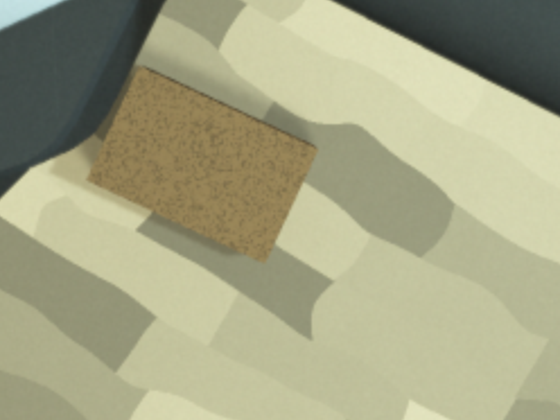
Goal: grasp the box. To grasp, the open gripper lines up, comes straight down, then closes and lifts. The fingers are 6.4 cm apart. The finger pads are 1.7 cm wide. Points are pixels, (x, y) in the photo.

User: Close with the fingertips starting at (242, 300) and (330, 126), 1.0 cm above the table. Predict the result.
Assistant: It's held firmly, and lifts cleanly.
